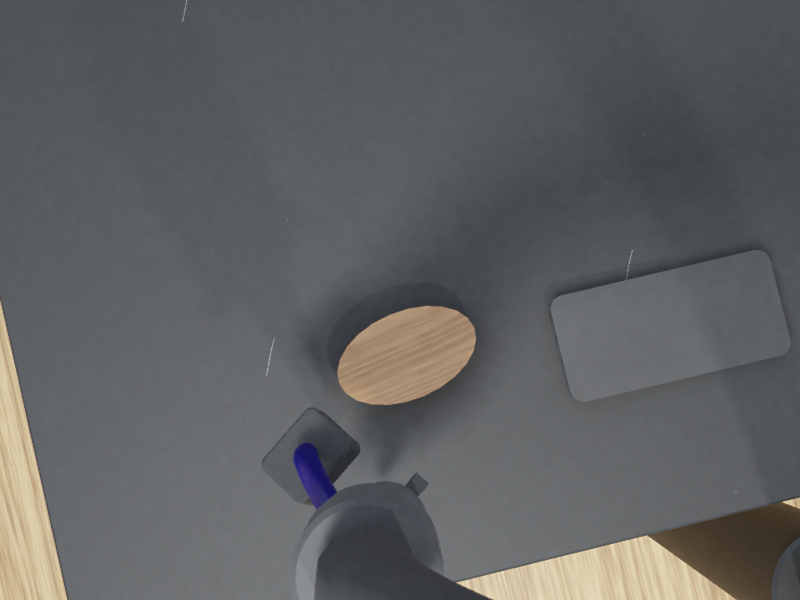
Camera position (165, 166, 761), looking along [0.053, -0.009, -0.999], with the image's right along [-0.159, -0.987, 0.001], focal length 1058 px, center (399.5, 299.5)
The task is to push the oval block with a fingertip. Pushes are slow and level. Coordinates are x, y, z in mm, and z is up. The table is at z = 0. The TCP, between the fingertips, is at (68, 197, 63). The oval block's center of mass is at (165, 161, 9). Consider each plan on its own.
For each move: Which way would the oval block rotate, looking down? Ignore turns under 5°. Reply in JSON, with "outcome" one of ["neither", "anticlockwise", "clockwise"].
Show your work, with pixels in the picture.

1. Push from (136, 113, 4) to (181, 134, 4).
Center of mass: (406, 355)
Path: (479, 384) to (439, 327)
Looking along the push, its line passes 31 mm right of the center of mass.
Pushing on the right turns it counterclockwise.
Answer: {"outcome": "anticlockwise"}

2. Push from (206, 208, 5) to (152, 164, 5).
Center of mass: (406, 355)
Path: (331, 309) to (405, 374)
Looking along the push, its line passes 11 mm right of the center of mass.
Pushing on the right turns it counterclockwise.
Answer: {"outcome": "anticlockwise"}

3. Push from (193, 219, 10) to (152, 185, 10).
Center of mass: (406, 355)
Path: (319, 328) to (375, 379)
Looking along the push, its line passes 28 mm right of the center of mass.
Pushing on the right turns it counterclockwise.
Answer: {"outcome": "anticlockwise"}
